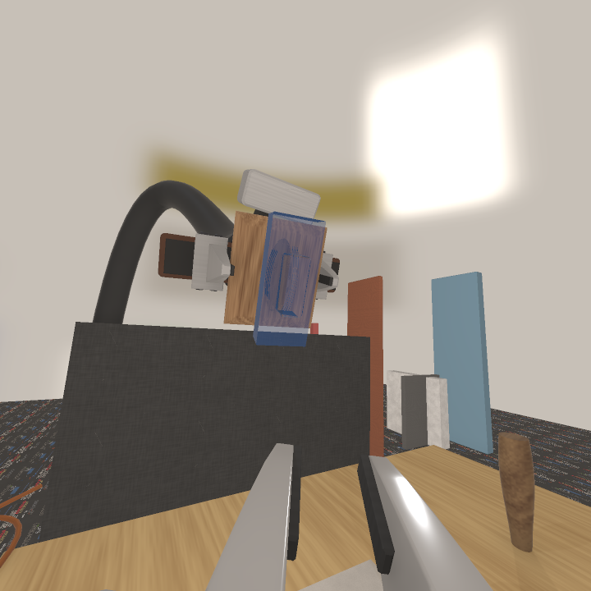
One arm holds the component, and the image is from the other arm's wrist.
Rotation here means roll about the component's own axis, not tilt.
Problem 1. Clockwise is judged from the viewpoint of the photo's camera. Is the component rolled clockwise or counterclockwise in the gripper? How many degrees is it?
0.1° counterclockwise

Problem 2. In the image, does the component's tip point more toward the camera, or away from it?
Toward
